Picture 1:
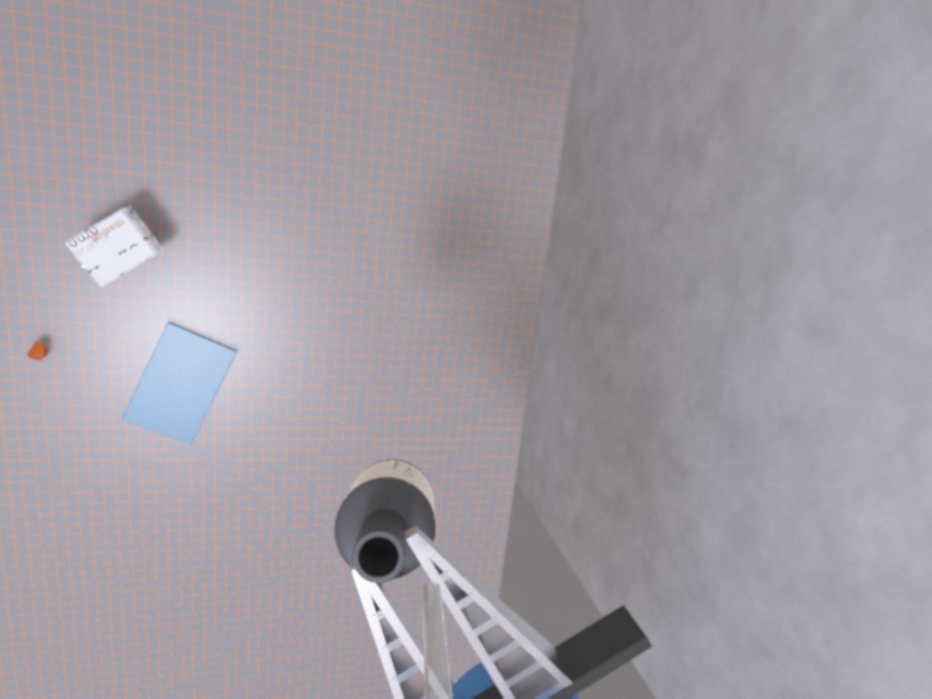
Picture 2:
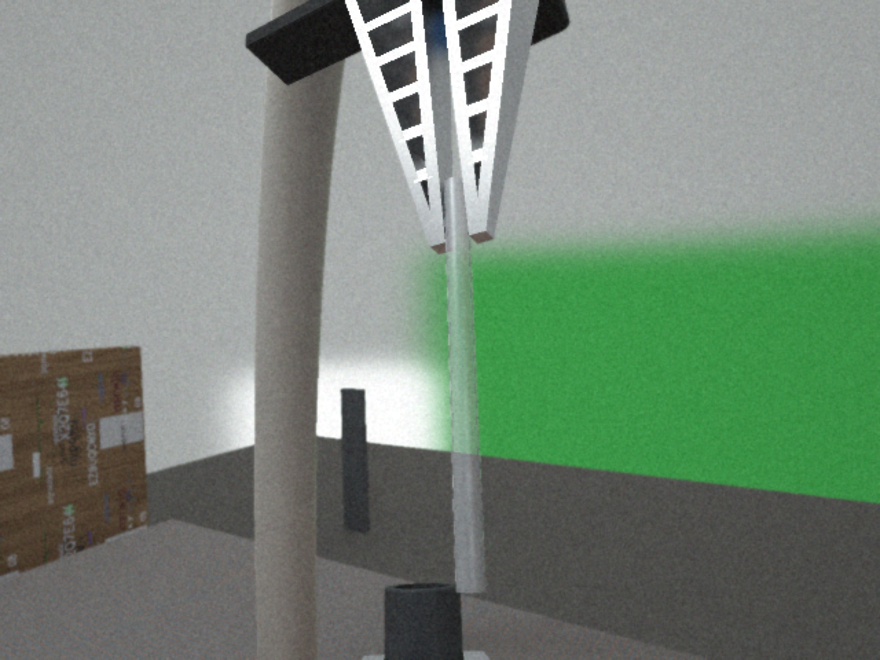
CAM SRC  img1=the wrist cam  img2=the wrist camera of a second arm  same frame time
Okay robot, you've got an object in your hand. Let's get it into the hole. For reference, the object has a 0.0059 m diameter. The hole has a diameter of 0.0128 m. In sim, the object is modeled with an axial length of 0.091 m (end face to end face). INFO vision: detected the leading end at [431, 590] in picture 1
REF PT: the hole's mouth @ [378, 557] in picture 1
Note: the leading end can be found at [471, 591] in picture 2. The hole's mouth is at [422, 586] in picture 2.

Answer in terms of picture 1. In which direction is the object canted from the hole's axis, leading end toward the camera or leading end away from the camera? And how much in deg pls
0°

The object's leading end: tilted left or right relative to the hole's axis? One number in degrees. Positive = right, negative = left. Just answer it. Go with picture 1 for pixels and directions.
0

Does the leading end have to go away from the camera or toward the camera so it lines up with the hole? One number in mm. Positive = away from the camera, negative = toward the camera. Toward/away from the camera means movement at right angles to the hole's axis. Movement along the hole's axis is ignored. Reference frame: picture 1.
-9.2

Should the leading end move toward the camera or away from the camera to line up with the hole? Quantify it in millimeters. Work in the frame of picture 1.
9.2 mm toward

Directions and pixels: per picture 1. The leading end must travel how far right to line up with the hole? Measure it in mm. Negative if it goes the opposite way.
-17.7

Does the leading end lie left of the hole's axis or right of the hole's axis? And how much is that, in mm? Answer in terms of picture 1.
17.7 mm right
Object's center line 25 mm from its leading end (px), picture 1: [433, 622]
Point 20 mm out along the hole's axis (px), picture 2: [420, 492]
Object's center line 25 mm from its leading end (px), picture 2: [466, 459]
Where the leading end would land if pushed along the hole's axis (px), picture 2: [471, 592]
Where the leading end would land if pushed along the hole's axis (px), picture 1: [431, 590]

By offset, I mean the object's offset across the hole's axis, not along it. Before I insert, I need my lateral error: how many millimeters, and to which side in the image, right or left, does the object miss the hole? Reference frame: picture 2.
10.0 mm, right

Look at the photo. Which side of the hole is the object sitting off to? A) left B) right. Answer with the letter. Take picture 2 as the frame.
B
